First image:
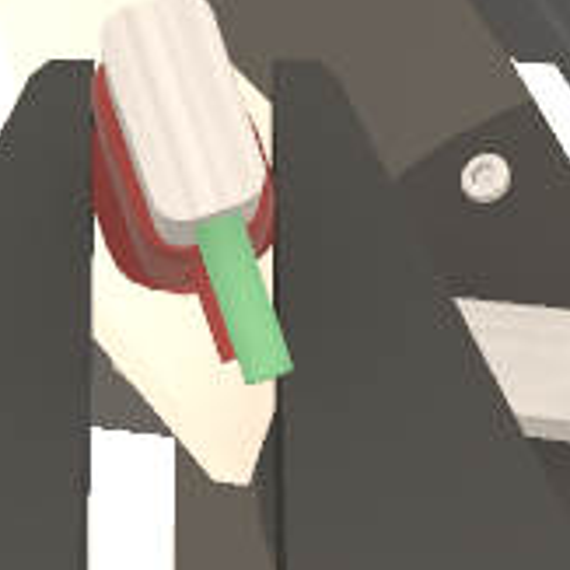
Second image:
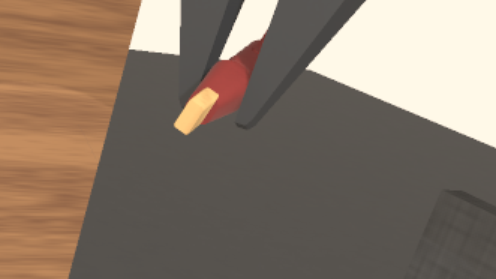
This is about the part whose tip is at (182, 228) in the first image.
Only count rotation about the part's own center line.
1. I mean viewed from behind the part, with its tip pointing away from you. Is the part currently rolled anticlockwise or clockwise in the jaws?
anticlockwise
